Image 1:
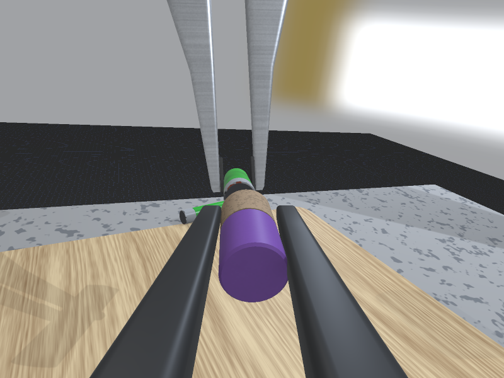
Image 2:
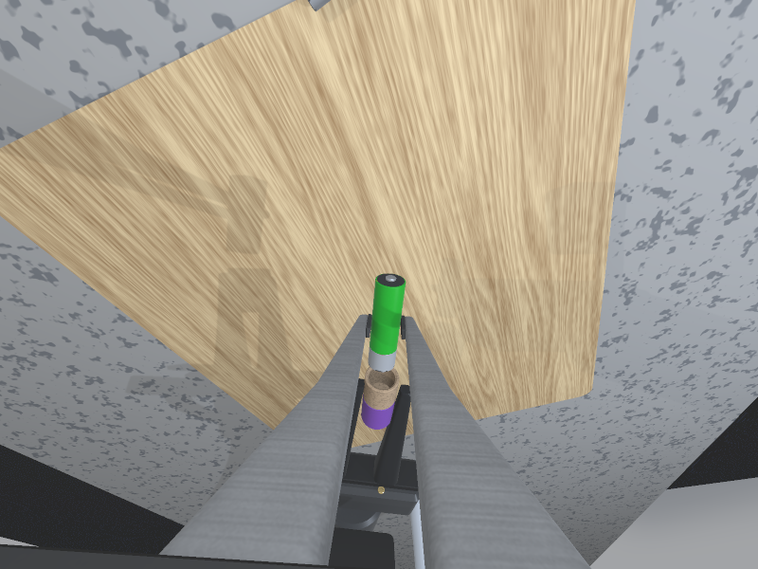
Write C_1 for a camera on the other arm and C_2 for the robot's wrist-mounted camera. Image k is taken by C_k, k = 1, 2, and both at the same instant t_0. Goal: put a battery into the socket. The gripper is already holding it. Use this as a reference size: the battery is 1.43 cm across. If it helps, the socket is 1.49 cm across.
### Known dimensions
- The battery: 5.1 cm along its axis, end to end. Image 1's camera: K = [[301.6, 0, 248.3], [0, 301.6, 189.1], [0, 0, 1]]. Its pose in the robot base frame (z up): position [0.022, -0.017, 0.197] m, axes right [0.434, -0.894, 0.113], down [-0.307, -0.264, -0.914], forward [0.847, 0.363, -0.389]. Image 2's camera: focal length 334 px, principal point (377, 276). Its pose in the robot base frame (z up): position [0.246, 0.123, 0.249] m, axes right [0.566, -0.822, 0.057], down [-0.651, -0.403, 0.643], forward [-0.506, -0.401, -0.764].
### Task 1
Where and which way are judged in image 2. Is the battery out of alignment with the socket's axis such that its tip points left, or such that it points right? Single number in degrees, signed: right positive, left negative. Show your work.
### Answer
Tip at (381, 363)
50 mm back along its center line: (390, 279)
If it were straight, that would be at (391, 290)
The difference has a component of 2.5 px left
At about 2.21 px/mm, that's 2.5 / 2.21 = 1.1 mm
Its tail end leans asin(1.1 / 50) = 1° that way, so its tip points right
=> 1
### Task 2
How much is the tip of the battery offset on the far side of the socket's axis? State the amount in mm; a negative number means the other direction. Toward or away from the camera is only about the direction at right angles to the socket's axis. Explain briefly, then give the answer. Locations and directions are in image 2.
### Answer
Image 2: tip at (381, 363), socket at (382, 376)
Image 1: tip at (240, 198), socket at (245, 212)
Let g be the gap along the axis, d the offset away from image 2's camera, and s the offset to the right in image 2
s ≈ -1.5 mm
In image 2 it looks 6.8 mm out along the axis: 0.59 g + 0.8 d + 0.01 s = 6.8
In image 1 it looks 6.3 mm out along the axis: 0.43 g - 0.9 d - 0.04 s = 6.3
Solving: g = 12.7 mm, d = -0.9 mm
=> -0.9
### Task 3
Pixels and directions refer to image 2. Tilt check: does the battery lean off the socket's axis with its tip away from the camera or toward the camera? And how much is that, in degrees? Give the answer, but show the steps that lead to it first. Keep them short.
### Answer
If it were straight, the battery would be seen about 39° from end-on
It's seen about 49° from end-on
Its tail end leans 49 - 39 = 10° away from the camera, so its tip points toward the camera
=> toward, 10 degrees
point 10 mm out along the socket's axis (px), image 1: (244, 202)
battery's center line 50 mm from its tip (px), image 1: (236, 180)
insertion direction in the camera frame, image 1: [0.07, 0.36, -0.93]
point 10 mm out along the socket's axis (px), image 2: (383, 365)
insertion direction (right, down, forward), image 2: [-0.08, 0.79, 0.60]
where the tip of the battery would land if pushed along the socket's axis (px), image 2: (379, 377)
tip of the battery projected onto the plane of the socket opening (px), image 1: (241, 210)
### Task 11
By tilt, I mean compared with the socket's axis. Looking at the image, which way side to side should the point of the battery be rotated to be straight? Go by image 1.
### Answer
Left
